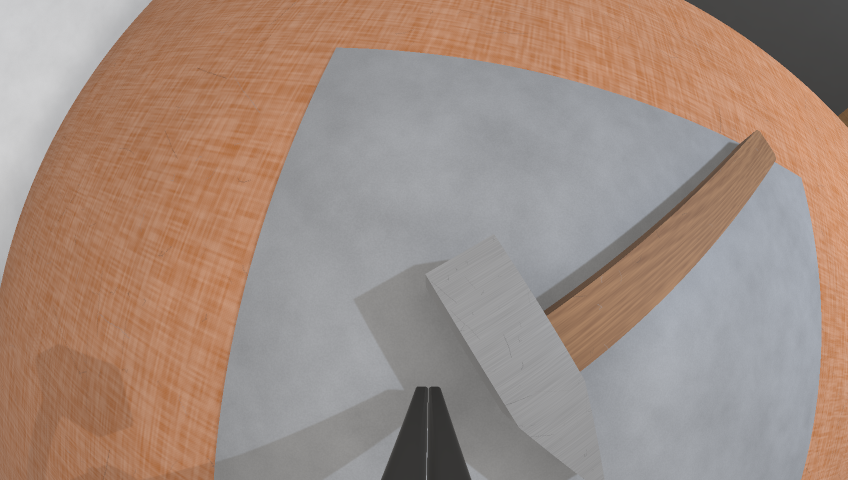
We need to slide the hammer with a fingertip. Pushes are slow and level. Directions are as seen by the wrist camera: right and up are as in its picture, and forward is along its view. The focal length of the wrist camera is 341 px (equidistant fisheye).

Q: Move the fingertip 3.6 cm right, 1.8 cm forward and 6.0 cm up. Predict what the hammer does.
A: It slides, and turns clockwise by about 35° (seen from above).

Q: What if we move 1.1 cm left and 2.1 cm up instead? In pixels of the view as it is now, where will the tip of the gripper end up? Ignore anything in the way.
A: (399, 347)
